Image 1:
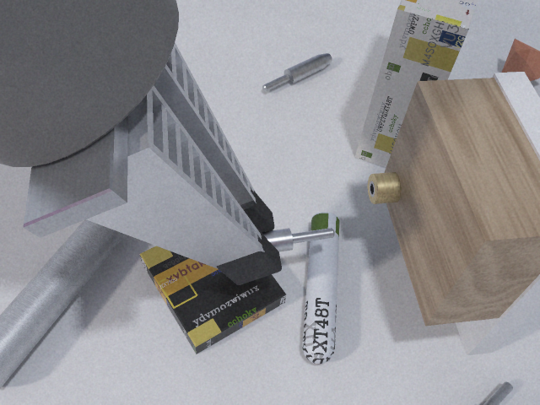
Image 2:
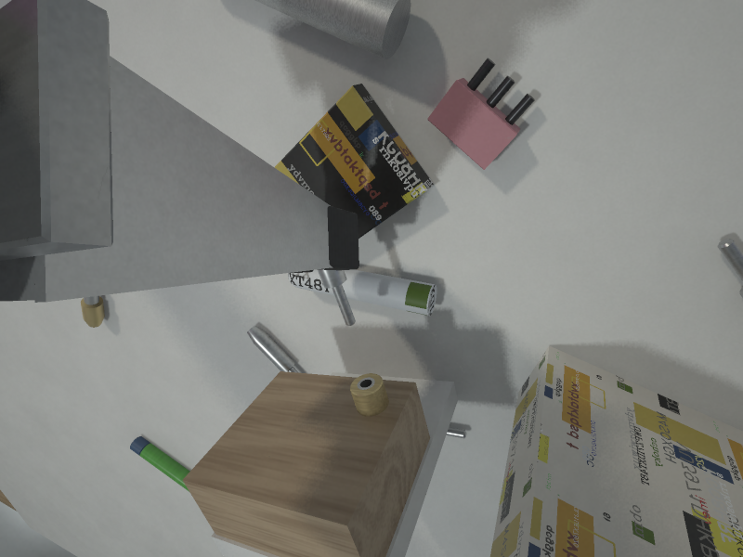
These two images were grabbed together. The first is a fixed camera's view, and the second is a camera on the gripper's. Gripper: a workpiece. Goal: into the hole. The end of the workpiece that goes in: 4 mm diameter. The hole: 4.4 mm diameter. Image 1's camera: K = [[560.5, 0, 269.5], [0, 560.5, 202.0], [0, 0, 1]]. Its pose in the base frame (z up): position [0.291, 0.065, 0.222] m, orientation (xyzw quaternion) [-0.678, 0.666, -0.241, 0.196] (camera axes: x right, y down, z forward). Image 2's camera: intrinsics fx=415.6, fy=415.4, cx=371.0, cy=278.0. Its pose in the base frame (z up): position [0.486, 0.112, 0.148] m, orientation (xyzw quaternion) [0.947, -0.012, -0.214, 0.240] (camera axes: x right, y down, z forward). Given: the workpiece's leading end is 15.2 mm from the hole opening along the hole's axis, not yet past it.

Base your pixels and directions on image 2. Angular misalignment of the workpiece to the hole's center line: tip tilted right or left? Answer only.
Right

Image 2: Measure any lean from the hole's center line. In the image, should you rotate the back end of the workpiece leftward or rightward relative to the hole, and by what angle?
Rightward, 3°

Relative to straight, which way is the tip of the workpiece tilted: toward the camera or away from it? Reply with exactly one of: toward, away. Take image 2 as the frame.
toward

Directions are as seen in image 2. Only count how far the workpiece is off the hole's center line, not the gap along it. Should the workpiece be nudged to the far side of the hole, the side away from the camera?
No
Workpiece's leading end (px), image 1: (333, 232)
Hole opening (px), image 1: (372, 189)
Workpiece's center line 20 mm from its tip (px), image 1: (285, 239)
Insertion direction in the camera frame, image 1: [0.99, -0.07, 0.13]
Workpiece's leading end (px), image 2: (351, 323)
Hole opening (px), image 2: (366, 383)
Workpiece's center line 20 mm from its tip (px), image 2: (333, 277)
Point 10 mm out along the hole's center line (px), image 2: (358, 360)
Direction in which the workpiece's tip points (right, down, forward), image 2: [0.30, 0.89, 0.35]
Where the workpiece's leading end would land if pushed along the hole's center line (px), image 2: (361, 356)
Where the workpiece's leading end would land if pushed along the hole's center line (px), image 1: (369, 229)
